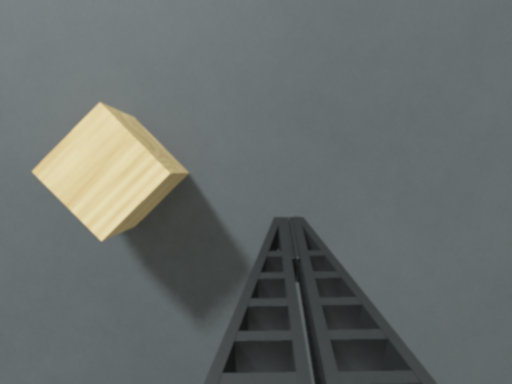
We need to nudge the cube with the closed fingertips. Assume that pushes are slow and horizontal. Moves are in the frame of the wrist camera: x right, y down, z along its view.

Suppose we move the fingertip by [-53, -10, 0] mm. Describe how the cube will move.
It slides, and turns clockwise by about 20° (seen from above).
